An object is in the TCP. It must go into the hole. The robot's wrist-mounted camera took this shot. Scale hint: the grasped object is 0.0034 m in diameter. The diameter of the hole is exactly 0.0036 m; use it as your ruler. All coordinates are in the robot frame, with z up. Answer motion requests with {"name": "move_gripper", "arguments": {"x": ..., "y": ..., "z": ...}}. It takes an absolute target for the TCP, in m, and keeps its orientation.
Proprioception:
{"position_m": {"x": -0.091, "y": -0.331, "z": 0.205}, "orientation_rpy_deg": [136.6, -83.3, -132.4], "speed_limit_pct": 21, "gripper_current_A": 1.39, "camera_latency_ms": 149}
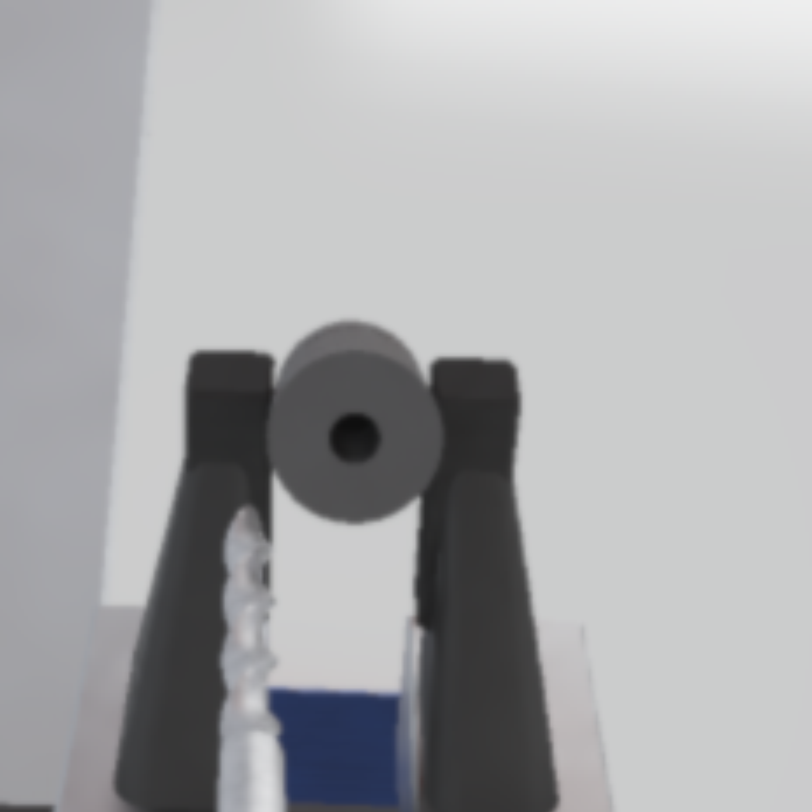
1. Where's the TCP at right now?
{"x": -0.091, "y": -0.331, "z": 0.205}
